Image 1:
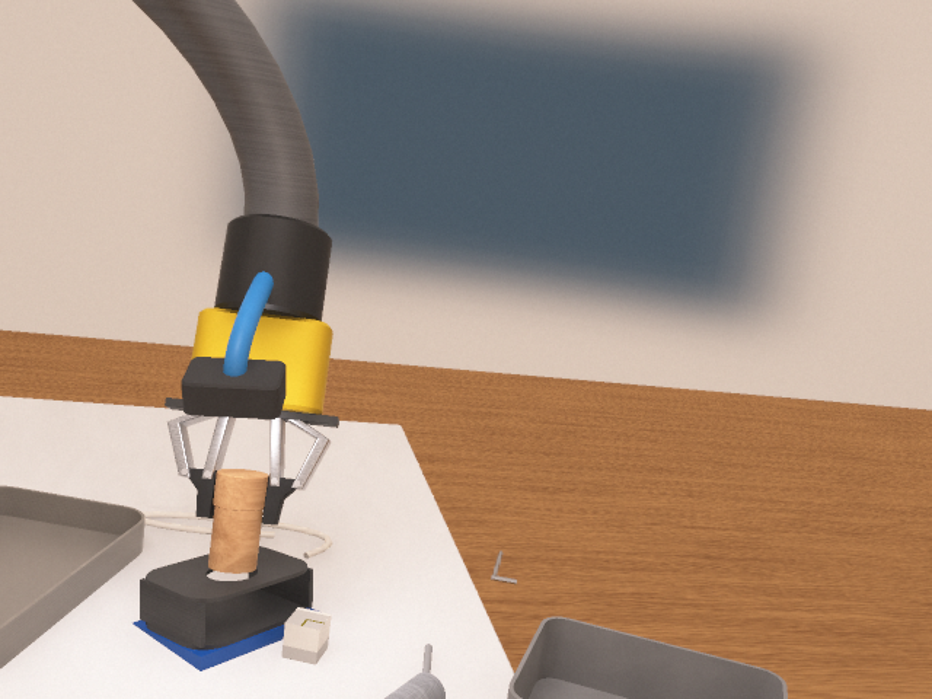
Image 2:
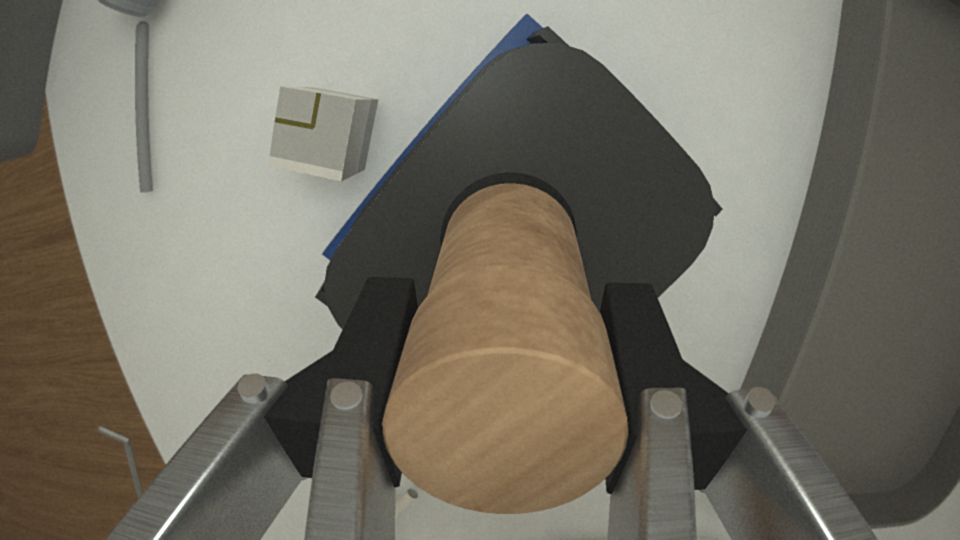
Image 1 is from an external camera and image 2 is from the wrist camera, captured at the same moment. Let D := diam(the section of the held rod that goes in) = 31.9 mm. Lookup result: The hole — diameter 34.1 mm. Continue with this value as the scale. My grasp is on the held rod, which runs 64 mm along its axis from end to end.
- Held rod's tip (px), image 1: (232, 567)
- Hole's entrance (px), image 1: (232, 572)
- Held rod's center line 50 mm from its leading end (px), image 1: (240, 493)
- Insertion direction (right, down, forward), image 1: [-0.03, 0.99, 0.10]
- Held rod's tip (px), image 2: (510, 245)
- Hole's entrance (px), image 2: (509, 239)
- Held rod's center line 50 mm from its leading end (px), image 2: (506, 382)
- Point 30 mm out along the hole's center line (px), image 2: (521, 291)
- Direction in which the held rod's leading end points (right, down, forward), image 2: [0.06, -0.48, 0.88]
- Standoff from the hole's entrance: 4 mm
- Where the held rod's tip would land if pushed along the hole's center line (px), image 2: (509, 240)
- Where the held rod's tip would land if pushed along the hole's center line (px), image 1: (232, 572)
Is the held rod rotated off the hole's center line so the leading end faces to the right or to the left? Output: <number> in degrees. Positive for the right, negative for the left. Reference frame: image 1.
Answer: -6
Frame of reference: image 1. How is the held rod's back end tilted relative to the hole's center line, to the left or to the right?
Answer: Right
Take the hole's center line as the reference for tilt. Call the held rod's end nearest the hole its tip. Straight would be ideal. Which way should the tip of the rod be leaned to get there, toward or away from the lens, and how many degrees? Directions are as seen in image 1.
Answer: Away from the lens, 4°
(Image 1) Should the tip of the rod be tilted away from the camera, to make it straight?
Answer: Yes
